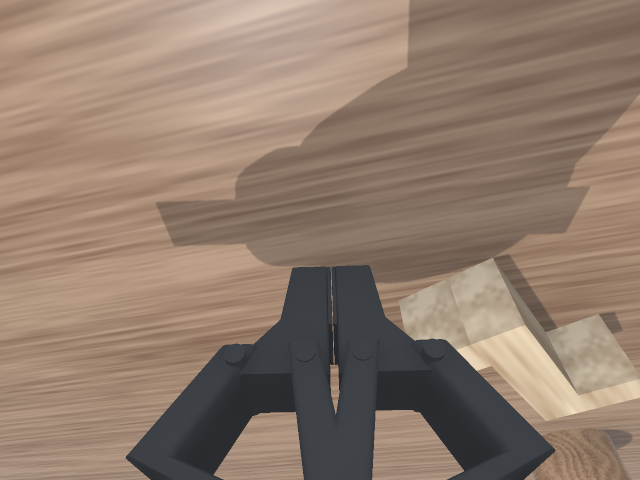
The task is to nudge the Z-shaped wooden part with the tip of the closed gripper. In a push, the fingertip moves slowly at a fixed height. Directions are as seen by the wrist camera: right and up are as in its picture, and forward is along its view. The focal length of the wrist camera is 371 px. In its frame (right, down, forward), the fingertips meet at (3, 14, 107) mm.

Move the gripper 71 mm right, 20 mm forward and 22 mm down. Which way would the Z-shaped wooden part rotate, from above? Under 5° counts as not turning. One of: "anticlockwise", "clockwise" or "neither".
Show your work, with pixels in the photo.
The push goes from (331, 289) to (536, 344).
In the photo, it goes mostly right.
The center of mass is at (521, 347). Projected to the push's height, it's at (532, 371).
The push's line passes above the center of mass.
Pushing right, above the center of mass, turns it clockwise.
Answer: clockwise

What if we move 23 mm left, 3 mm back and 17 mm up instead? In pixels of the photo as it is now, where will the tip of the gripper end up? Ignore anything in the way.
(251, 229)
